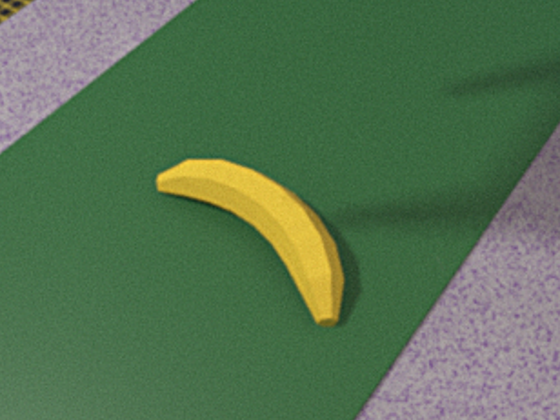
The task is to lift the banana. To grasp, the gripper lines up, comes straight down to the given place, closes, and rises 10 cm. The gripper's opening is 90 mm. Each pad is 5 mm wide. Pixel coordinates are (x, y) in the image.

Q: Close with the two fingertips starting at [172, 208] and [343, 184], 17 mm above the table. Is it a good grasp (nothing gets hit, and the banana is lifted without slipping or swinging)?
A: No.
